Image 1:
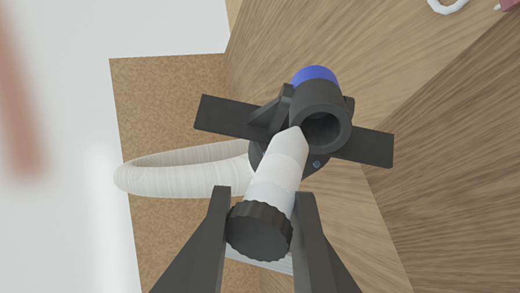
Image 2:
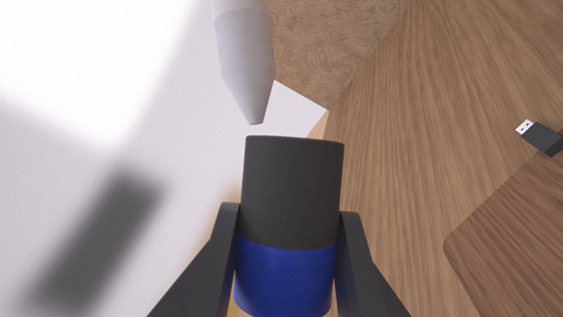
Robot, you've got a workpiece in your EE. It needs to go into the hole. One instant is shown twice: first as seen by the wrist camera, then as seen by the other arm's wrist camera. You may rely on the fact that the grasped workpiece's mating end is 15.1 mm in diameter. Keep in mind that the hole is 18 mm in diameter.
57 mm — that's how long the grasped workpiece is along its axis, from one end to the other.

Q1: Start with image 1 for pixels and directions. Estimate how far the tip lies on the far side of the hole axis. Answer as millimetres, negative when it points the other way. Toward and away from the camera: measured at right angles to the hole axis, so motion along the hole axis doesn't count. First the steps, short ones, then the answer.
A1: Image 1: tip at (296, 129), hole at (320, 130)
Image 2: tip at (256, 124), hole at (294, 140)
Let g be the gap along the axis, d the offset away from image 1's camera, and s the offset to the right in image 1
s ≈ -10.3 mm
In image 1 it looks -2.1 mm out along the axis: 0.56 g + 0.83 d + 0.06 s = -2.1
In image 2 it looks 3.6 mm out along the axis: 1.0 g + 0.05 d - 0.02 s = 3.6
Solving: g = 3.6 mm, d = -4.2 mm
Answer: -4.2
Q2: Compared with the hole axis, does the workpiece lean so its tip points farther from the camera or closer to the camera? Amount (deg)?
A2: 3° farther
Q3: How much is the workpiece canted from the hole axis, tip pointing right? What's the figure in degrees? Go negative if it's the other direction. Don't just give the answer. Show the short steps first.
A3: Tip at (296, 129)
50 mm back along its center line: (262, 219)
If it were straight, that would be at (299, 227)
The difference has a component of 36.4 px left
At about 3.49 px/mm, that's 36.4 / 3.49 = 10.4 mm
Its back end leans asin(10.4 / 50) = 12° that way, so its tip points right
Answer: +12
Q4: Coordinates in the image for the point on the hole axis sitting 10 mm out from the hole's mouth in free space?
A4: (322, 144)
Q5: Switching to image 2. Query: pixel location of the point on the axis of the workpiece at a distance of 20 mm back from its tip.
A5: (246, 51)
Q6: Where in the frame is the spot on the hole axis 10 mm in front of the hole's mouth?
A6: (297, 104)
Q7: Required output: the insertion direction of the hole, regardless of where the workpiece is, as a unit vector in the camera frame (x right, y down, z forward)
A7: [-0.08, 1.00, 0.01]
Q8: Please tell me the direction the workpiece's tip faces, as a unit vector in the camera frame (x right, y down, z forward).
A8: [0.13, 0.99, 0.04]
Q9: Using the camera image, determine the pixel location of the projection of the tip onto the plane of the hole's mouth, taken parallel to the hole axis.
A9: (255, 137)
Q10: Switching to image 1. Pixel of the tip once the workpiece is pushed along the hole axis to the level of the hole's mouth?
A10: (296, 125)
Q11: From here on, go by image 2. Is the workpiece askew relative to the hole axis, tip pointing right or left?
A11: right
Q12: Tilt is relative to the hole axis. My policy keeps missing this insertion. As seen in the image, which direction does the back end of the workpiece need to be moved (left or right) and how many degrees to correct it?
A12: Right, 12 degrees
